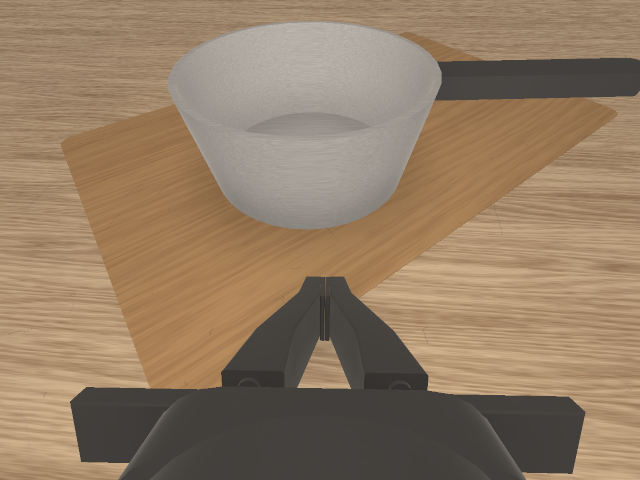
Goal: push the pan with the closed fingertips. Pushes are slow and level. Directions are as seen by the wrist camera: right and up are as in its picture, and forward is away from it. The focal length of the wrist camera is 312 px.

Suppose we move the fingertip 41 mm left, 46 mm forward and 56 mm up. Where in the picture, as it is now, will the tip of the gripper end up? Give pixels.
(259, 197)

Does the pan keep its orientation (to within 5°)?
No.

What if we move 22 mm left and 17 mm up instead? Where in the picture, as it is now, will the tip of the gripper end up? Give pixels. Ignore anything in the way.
(280, 262)

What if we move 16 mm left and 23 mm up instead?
(292, 251)

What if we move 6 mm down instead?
(325, 308)
